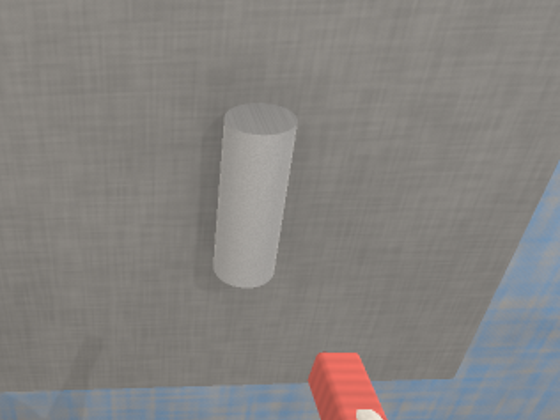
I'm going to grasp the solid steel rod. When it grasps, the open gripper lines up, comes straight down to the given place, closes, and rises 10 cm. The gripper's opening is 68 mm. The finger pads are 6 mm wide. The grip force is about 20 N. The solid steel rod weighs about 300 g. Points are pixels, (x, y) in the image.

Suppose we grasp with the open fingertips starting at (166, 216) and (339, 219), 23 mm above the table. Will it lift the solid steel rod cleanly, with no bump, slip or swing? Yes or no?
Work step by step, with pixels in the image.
Way in: clear.
The fingers overlap it by 3 mm from their tips.
They meet a corner or a slope.
That's too steep for friction to hold.
Answer: No
